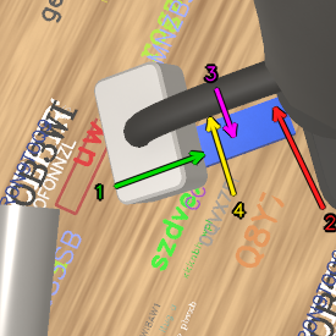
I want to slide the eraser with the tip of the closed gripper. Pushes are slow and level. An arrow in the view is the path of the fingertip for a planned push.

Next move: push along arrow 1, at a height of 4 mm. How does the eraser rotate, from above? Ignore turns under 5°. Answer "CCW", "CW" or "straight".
straight
